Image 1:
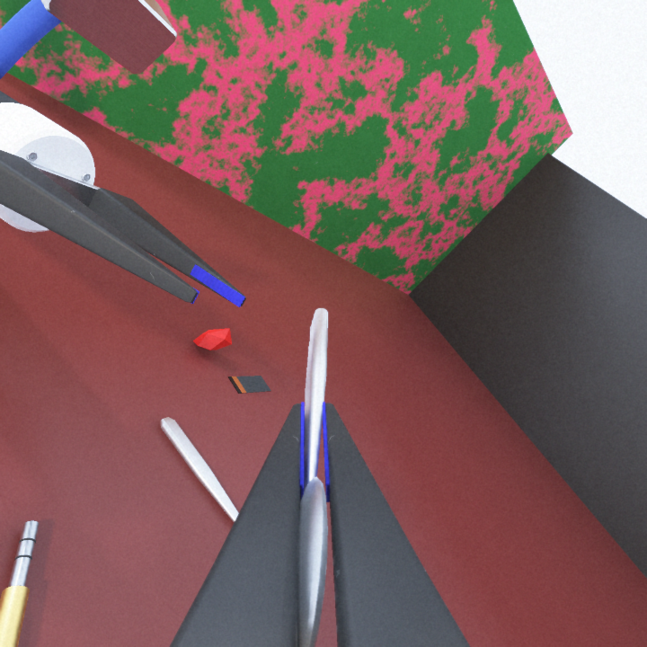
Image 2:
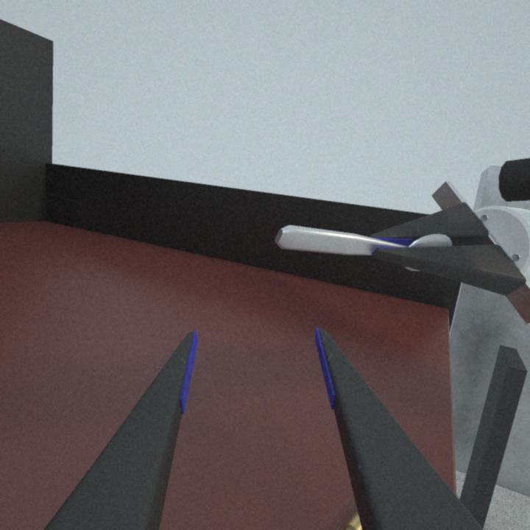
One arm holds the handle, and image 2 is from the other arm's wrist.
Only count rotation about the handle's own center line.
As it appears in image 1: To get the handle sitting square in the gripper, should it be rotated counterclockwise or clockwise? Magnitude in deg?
Counterclockwise, 15°
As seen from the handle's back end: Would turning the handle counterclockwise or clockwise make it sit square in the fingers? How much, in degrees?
Counterclockwise, 15°
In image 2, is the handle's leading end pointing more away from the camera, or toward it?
Toward
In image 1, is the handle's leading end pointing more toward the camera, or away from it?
Away
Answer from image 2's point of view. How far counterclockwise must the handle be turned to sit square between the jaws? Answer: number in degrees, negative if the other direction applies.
-15
